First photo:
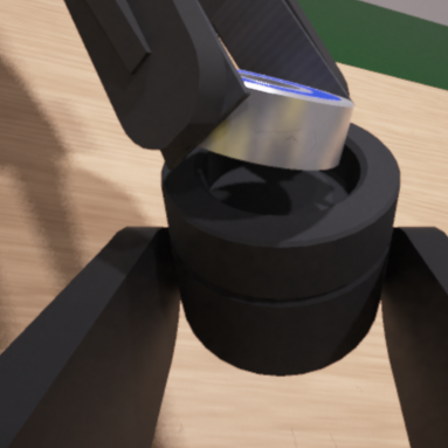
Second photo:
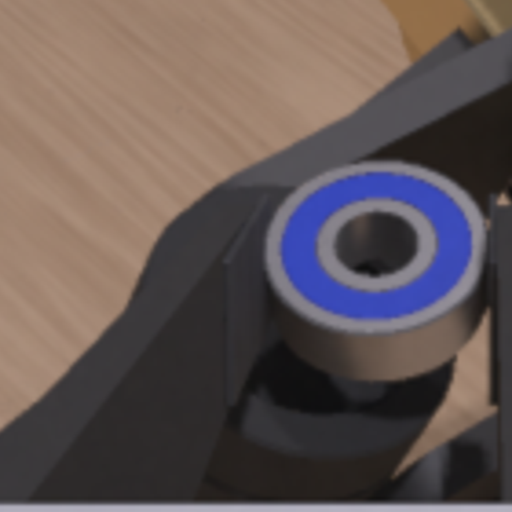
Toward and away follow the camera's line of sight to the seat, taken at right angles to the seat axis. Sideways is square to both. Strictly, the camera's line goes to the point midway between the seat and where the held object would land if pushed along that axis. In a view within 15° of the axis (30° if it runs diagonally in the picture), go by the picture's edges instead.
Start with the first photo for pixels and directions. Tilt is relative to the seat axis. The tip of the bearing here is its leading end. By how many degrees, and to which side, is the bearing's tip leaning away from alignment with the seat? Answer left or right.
14 degrees, left
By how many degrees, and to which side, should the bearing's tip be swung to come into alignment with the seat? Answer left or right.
14 degrees, right
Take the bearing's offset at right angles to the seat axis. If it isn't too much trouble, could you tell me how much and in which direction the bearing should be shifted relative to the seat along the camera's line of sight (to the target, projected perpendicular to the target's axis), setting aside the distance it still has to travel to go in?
4.3 mm away from the camera
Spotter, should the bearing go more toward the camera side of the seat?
No
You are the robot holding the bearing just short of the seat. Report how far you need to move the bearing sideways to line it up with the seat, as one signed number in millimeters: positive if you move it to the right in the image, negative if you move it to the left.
+3.4 mm
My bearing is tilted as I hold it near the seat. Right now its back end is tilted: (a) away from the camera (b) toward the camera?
a
